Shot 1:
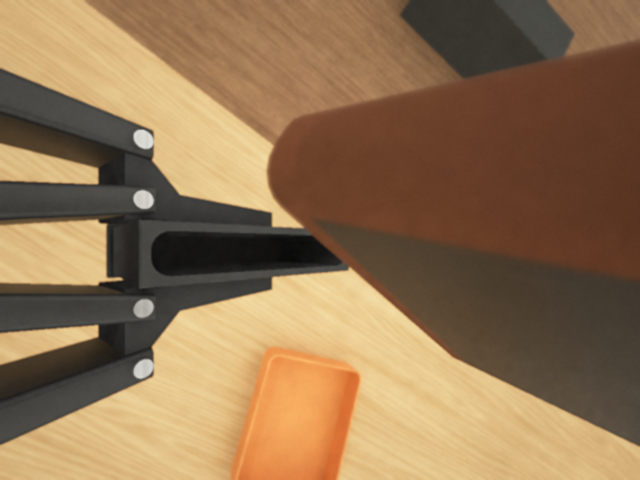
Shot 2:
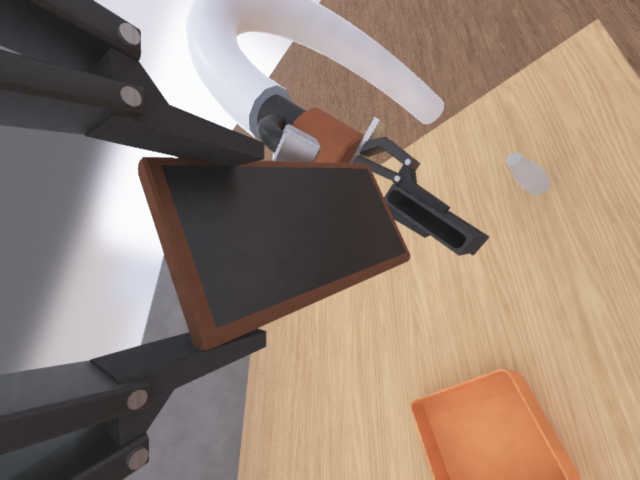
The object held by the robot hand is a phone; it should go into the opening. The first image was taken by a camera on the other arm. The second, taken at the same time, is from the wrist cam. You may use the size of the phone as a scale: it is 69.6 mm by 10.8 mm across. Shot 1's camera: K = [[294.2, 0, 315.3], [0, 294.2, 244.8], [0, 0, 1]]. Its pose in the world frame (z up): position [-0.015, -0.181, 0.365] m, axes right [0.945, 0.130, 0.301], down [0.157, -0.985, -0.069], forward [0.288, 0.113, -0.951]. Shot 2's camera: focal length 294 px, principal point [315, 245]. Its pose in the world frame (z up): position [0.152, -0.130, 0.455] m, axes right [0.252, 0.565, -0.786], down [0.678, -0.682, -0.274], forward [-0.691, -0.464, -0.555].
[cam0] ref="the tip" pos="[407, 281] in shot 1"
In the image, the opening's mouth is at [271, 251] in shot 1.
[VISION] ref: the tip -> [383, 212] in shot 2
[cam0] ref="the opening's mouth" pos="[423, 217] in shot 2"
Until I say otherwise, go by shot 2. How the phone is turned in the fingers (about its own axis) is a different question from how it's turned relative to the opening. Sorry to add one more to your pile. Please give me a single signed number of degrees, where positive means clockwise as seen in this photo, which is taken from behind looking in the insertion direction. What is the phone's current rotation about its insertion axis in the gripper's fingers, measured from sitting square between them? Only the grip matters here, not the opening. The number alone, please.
-22

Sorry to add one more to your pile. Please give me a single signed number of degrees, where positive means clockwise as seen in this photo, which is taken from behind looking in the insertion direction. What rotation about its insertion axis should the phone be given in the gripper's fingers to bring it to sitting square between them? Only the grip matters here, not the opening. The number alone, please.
22

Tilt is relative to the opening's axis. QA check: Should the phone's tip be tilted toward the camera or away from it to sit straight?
The tip should be tilted 5° away from the camera.

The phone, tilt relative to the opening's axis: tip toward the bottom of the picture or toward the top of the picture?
up

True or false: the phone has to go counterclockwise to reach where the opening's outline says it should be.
True.

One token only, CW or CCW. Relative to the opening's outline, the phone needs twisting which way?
CCW

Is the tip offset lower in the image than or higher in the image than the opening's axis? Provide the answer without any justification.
lower

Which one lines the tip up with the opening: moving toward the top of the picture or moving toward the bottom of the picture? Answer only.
up

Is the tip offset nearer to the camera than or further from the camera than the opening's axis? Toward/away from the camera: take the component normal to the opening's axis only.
further
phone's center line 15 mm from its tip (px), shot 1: [502, 312]
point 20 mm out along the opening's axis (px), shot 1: [309, 253]
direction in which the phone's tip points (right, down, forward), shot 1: [-0.64, -0.19, 0.74]
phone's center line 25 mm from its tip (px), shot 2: [361, 216]
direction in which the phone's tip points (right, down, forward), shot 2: [0.69, -0.17, 0.70]
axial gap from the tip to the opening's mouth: 54.5 mm
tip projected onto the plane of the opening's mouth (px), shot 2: [413, 217]
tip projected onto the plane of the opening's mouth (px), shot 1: [254, 265]

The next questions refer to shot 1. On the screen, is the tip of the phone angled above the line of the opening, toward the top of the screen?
Yes

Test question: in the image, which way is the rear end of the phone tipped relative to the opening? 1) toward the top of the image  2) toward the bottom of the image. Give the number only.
2
